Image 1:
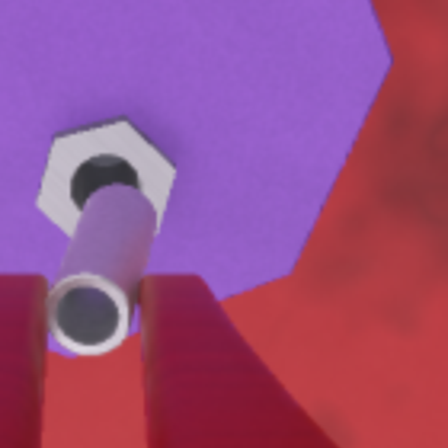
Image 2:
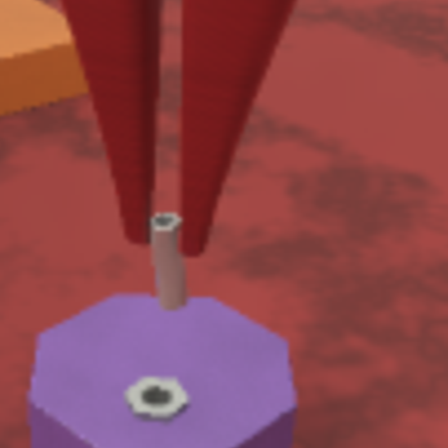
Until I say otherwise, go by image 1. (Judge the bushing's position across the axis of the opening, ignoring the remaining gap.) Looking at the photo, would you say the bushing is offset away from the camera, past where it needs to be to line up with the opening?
No
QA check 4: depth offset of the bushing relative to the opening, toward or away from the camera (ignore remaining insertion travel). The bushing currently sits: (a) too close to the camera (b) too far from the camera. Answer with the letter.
a
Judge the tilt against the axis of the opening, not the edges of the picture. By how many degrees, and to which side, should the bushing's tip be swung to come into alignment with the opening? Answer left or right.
7.8 degrees, left
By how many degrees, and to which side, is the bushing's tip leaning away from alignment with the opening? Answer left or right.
7.8 degrees, right
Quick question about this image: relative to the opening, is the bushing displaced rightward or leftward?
It's displaced rightward.
